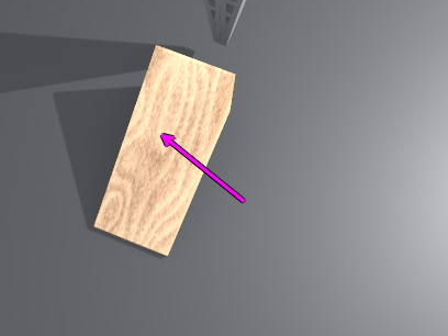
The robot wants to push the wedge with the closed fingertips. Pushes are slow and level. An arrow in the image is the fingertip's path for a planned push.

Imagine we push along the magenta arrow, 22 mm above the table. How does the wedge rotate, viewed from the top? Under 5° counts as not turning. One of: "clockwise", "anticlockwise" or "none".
clockwise
